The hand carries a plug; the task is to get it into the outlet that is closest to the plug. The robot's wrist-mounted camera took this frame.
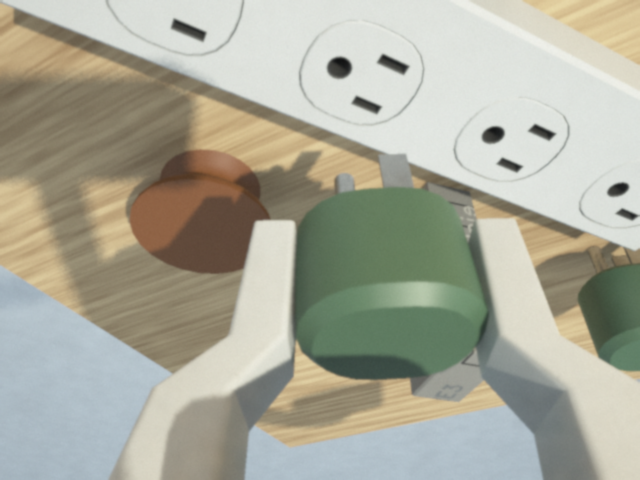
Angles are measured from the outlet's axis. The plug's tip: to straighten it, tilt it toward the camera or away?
Toward, by 2°.
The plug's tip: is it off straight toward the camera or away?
Away, by 2°.
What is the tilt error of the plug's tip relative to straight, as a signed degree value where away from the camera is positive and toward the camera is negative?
+2°
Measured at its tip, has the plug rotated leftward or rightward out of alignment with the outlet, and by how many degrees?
Leftward, 3°
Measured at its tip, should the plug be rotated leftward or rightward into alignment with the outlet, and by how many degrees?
Rightward, 3°
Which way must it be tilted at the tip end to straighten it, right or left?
right
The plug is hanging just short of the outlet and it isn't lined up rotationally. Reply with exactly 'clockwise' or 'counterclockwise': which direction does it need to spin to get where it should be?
clockwise
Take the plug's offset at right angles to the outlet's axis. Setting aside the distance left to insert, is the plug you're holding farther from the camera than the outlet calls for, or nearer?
Farther
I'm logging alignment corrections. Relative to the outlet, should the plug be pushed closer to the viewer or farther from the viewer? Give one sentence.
It should be pushed closer to the viewer.
